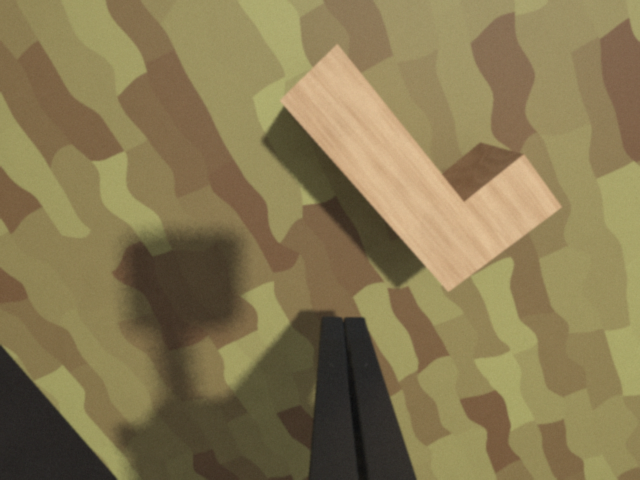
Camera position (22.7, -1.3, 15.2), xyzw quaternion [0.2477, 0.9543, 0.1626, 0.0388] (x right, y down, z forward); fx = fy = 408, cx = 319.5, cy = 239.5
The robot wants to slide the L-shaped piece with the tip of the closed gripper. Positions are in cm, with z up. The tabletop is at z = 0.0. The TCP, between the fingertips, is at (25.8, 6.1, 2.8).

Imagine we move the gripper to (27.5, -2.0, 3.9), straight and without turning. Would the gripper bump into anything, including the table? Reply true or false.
false
